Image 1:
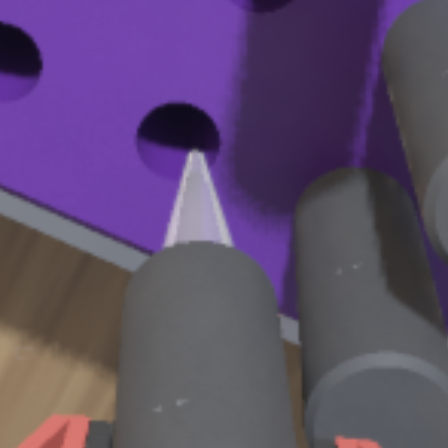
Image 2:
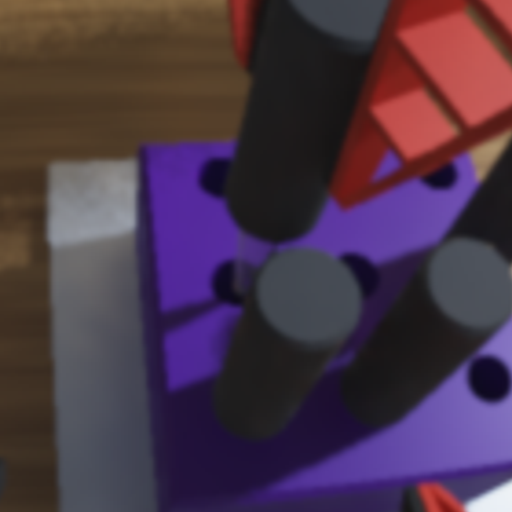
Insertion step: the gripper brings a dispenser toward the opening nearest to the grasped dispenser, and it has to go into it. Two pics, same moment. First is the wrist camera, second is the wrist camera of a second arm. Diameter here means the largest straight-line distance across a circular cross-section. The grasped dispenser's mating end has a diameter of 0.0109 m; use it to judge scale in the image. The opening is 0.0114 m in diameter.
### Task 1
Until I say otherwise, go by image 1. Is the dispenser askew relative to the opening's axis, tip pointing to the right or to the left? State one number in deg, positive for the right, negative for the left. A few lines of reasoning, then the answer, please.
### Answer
Tip at [195, 158]
50 mm back along its center line: [201, 359]
If it were straight, that would be at [173, 345]
The difference has a component of 29.7 px to the right
At about 10.17 px/mm, that's 29.7 / 10.17 = 2.9 mm
Its tail end leans asin(2.9 / 50) = 3° that way, so its tip points to the left
Answer: -3

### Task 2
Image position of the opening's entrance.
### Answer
[177, 141]

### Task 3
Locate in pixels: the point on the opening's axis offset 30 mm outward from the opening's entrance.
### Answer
[163, 235]

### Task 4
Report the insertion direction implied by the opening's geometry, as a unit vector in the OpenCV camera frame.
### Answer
[0.10, -0.29, 0.95]

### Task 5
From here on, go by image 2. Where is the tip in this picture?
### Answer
[239, 289]

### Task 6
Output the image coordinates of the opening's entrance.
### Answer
[236, 282]

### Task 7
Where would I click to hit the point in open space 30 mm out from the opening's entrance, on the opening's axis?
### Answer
[258, 210]

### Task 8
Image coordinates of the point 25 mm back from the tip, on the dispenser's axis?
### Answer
[259, 238]

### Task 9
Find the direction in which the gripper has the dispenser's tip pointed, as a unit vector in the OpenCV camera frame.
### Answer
[-0.04, 0.40, 0.92]

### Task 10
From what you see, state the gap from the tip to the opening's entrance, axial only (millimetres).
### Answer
2.7

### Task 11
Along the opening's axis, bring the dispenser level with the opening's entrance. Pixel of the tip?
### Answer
[237, 294]

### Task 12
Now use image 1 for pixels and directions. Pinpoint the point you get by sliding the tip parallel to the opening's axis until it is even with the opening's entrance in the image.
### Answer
[196, 150]

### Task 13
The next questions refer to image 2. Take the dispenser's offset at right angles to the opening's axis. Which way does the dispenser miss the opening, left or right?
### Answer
right

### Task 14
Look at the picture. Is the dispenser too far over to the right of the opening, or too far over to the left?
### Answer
right

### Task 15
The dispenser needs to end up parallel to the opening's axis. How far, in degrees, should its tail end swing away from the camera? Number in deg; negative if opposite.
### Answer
3

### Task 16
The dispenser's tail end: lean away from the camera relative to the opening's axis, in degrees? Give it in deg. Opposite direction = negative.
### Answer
-3

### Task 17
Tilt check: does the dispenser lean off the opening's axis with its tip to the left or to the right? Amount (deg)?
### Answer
1° left

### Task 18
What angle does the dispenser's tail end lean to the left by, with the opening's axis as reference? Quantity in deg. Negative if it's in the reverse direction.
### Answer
-1
